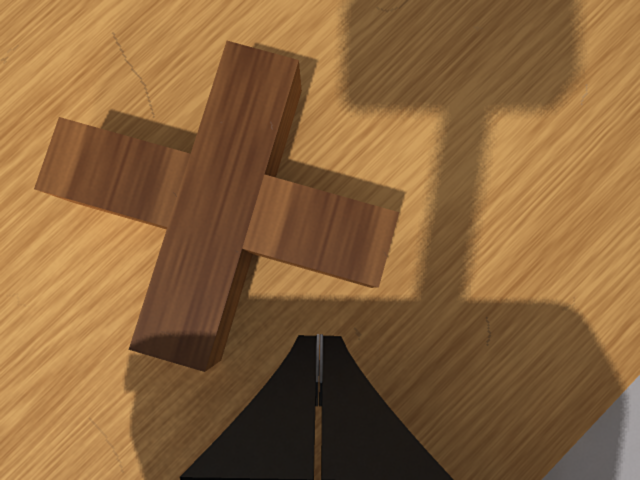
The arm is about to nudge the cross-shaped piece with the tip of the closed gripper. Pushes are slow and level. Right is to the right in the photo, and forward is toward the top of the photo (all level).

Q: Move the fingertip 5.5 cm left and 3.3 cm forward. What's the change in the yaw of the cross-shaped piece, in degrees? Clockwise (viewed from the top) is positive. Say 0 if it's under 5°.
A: 46
